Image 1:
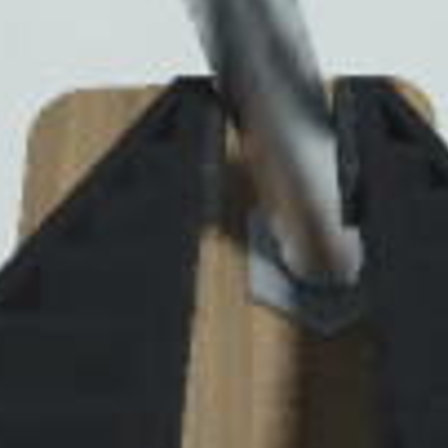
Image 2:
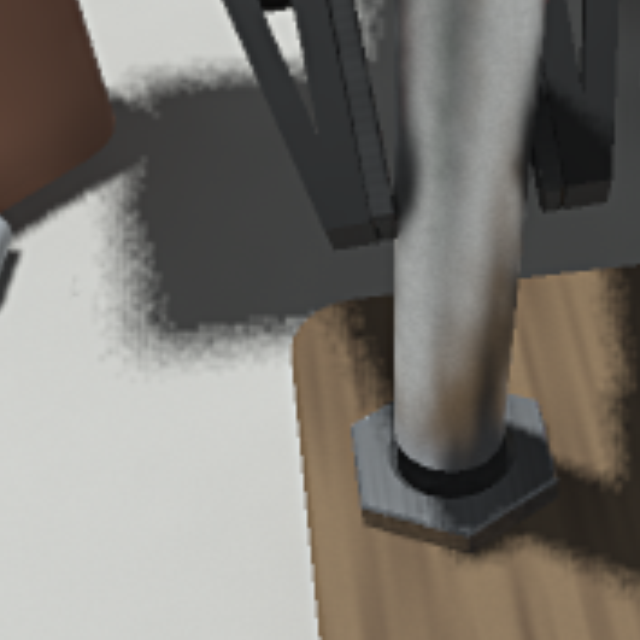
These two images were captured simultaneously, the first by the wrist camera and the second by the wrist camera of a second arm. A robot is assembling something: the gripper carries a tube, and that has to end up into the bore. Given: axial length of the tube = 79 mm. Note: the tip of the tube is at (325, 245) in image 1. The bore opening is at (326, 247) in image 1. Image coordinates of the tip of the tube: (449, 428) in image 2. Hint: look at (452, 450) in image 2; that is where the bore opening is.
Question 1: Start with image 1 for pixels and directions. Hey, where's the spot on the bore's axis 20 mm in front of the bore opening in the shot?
(318, 190)
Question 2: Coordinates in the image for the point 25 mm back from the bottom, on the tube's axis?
(297, 162)
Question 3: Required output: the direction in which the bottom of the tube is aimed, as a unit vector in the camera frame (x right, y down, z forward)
[0.18, 0.62, 0.76]
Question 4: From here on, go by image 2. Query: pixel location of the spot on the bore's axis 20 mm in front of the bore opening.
(438, 324)
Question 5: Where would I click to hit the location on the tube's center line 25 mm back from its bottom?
(456, 271)
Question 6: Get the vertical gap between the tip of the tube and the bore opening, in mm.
2.8
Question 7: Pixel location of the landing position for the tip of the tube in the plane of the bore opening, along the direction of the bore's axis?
(451, 445)
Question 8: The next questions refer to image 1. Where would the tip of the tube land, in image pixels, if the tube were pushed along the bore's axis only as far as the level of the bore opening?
(326, 253)
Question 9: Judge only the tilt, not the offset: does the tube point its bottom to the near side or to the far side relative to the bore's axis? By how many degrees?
5° to the near side
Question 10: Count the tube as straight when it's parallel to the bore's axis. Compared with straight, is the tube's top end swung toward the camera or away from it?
The top end is swung away from the camera.
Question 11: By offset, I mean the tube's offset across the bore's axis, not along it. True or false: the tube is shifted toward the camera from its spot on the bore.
True
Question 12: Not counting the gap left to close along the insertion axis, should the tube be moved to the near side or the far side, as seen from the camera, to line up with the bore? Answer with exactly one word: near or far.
far
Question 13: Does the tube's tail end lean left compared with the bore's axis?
Yes
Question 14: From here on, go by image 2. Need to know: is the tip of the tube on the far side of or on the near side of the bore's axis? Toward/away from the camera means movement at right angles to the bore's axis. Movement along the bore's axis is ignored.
Far side
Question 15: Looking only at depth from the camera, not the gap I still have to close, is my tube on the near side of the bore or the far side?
It's on the far side.
